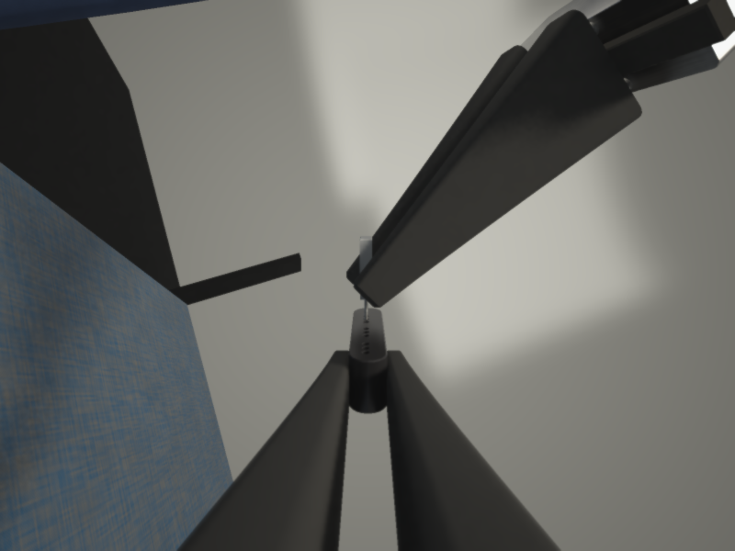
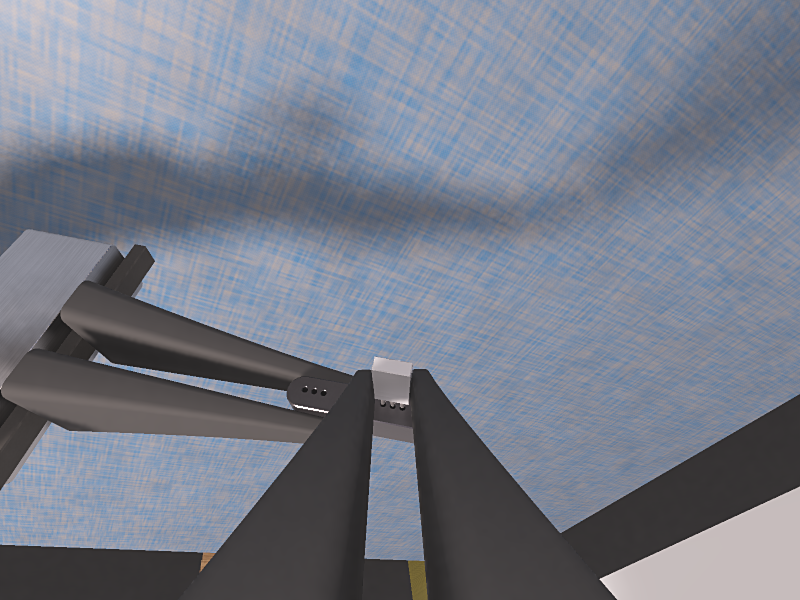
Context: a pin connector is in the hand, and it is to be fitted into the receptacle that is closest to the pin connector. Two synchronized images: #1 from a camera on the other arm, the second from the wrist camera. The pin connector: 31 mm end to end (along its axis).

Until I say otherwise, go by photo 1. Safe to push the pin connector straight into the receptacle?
Yes. It's lined up and straight, so guide it straight in.
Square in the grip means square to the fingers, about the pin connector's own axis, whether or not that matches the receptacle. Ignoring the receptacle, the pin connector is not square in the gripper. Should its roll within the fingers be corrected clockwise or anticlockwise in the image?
Anticlockwise
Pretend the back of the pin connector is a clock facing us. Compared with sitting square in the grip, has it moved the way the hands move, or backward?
It has moved the way the hands move, 11.6°.
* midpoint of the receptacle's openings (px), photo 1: (366, 319)
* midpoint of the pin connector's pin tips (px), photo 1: (366, 316)
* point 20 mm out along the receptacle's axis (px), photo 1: (365, 269)
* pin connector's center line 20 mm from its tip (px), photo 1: (366, 266)
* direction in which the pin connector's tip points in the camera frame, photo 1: [0.00, 0.98, 0.21]
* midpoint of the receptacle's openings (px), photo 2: (392, 405)
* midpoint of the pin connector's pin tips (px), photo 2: (392, 404)
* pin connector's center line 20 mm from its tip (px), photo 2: (392, 381)
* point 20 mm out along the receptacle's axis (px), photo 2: (392, 382)
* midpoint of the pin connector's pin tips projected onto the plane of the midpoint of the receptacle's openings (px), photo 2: (392, 405)
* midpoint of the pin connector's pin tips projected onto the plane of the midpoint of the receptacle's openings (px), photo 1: (366, 319)
